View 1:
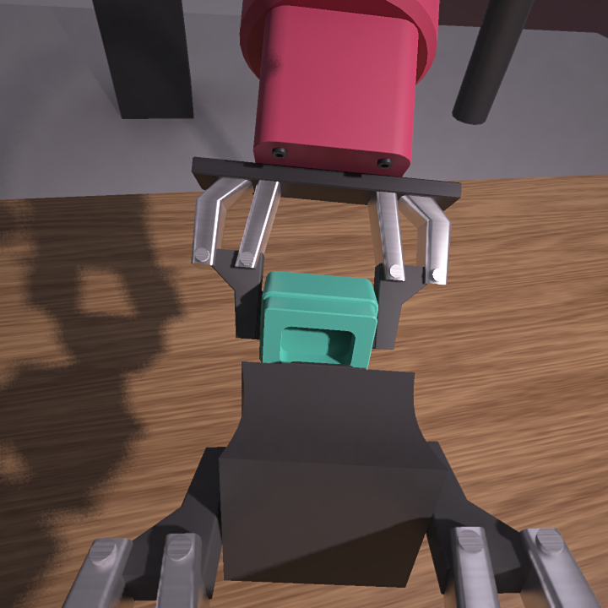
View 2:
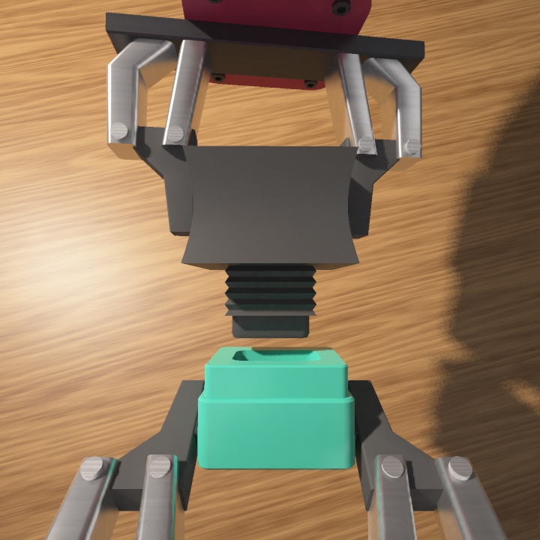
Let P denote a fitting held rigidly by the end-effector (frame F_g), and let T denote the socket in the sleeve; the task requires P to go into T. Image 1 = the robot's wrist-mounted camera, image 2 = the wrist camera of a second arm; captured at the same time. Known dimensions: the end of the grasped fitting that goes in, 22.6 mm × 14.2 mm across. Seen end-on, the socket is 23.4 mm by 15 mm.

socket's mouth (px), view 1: (317, 348)
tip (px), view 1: (319, 379)
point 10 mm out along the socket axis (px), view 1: (317, 368)
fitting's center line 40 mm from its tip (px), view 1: (322, 490)
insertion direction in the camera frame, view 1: [0.00, -0.49, 0.87]
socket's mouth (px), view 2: (276, 355)
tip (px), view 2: (270, 334)
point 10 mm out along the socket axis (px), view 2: (276, 318)
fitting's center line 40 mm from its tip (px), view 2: (270, 204)
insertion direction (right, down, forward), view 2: [0.00, 1.00, -0.05]
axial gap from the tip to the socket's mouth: 4 mm
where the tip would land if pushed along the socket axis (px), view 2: (270, 349)
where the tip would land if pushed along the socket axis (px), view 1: (319, 371)
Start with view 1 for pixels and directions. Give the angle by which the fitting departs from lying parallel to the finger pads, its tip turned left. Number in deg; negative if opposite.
0
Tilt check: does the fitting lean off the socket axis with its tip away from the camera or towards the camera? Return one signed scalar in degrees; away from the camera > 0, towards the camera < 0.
0
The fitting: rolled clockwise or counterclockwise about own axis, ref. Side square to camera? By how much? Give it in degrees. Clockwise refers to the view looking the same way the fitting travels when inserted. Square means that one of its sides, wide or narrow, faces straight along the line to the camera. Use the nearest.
clockwise, 7°
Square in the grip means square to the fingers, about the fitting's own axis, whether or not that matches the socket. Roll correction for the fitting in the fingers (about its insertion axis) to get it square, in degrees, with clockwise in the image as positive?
-7°
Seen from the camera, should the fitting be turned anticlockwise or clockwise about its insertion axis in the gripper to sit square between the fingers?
Anticlockwise
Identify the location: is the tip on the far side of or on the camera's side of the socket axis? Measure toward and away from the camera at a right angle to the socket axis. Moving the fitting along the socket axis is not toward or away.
far side
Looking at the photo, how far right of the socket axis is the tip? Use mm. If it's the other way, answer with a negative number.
1
